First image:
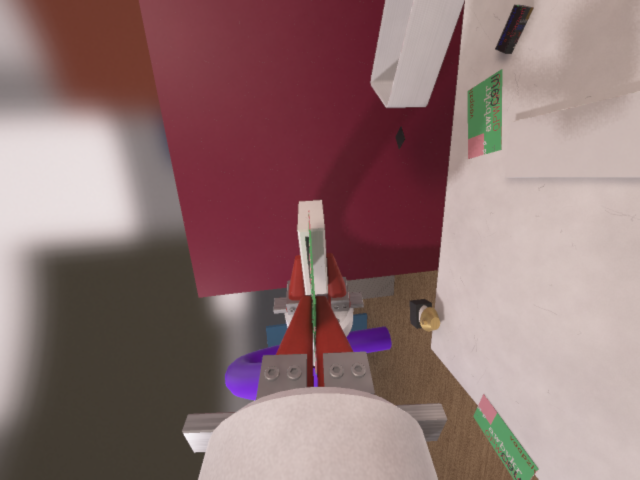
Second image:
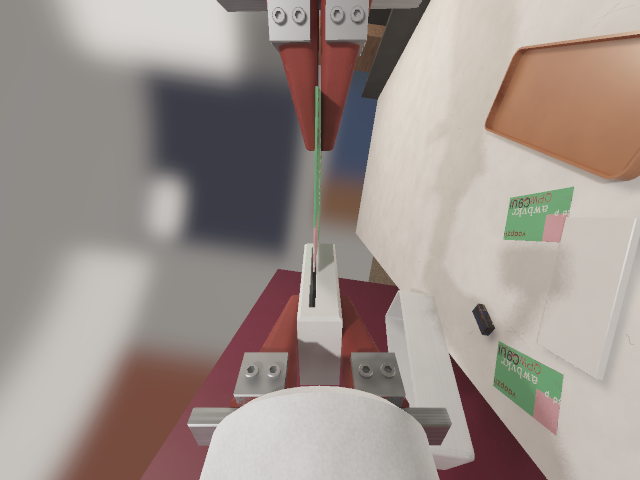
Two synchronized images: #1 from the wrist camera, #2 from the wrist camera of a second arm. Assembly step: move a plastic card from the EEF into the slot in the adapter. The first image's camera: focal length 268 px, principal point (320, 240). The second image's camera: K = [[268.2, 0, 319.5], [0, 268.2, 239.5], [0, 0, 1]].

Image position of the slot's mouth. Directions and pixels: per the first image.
(310, 265)
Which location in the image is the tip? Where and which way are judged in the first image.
(309, 242)
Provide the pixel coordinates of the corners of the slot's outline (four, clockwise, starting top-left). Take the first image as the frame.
(305, 236), (309, 236), (314, 289), (310, 289)
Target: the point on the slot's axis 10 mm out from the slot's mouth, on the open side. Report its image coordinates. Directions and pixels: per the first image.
(310, 273)
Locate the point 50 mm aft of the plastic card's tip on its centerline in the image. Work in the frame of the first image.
(312, 290)
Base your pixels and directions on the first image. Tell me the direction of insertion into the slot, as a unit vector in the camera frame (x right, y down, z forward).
[-0.04, -0.58, 0.81]
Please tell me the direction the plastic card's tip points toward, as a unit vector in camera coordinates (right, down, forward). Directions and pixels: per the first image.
[-0.06, -0.55, 0.83]
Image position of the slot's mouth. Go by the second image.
(313, 271)
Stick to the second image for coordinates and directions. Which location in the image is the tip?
(316, 248)
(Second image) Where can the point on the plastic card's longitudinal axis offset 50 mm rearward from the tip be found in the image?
(318, 166)
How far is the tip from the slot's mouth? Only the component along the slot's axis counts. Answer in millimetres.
1 mm
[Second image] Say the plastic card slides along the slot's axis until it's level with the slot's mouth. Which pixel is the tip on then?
(316, 250)
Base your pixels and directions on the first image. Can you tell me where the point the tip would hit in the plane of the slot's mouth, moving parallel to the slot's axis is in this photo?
(309, 241)
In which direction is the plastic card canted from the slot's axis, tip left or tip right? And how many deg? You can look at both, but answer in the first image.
left, 1 degree
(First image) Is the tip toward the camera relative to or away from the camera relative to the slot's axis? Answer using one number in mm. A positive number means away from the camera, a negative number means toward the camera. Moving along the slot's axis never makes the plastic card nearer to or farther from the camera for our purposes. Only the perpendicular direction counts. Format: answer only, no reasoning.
-23
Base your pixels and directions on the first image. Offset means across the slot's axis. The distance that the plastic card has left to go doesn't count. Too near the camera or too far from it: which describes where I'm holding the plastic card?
Too near the camera.
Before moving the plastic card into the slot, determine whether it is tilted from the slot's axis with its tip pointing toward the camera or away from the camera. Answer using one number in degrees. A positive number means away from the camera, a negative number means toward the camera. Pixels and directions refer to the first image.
+2
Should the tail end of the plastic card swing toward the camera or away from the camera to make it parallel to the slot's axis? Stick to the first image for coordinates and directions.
away
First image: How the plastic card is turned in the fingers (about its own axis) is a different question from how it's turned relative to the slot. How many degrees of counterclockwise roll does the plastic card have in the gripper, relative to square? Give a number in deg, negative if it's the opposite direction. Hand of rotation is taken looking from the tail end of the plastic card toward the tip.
0
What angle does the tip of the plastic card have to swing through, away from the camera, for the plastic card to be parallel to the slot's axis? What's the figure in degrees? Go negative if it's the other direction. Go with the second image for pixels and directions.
+2
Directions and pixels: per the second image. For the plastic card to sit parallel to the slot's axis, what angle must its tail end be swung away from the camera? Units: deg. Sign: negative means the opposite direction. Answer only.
-2
